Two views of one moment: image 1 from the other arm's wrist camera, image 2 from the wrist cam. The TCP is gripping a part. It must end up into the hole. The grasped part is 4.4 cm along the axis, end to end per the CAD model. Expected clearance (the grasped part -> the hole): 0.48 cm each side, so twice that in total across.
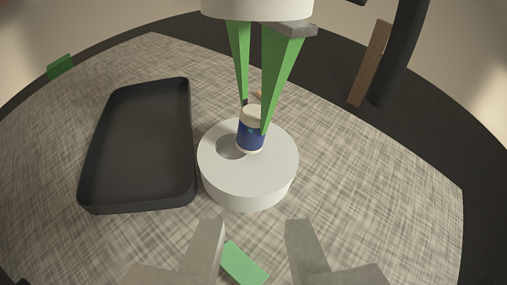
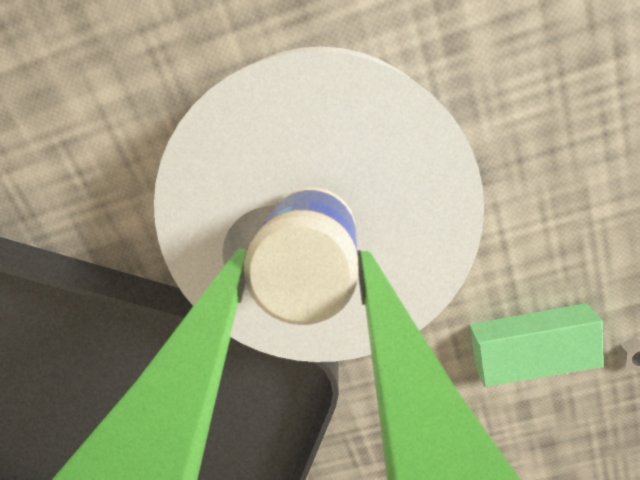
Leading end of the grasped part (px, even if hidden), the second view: [312, 229]

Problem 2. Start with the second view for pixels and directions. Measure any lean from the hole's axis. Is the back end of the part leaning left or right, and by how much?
Left, 3.0°

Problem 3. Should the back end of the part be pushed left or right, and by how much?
Right, 3.0°
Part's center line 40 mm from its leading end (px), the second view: [301, 269]
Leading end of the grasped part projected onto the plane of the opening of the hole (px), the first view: [248, 149]
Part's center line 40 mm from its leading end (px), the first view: [255, 114]
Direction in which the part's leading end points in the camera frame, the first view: [-0.17, 0.73, 0.66]

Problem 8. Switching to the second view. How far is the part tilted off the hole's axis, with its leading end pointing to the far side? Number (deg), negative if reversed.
6.5

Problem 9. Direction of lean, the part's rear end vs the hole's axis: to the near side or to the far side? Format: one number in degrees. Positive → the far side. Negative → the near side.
-6.5
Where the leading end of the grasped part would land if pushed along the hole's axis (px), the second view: [312, 223]
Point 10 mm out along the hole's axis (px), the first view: [232, 139]
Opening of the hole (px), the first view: [232, 145]
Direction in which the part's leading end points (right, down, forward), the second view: [0.05, -0.27, 0.96]

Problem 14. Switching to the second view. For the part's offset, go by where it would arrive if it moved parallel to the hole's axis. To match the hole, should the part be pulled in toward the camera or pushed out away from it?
Pushed out
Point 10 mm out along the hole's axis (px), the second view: [273, 269]

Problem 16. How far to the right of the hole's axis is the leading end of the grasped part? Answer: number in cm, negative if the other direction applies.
1.01

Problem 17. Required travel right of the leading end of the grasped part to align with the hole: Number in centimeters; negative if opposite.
-1.01
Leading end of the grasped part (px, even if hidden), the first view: [248, 145]
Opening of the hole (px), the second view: [276, 257]

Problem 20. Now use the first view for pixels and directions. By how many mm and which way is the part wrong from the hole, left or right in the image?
17.6 mm right

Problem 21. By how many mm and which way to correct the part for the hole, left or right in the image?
17.6 mm left
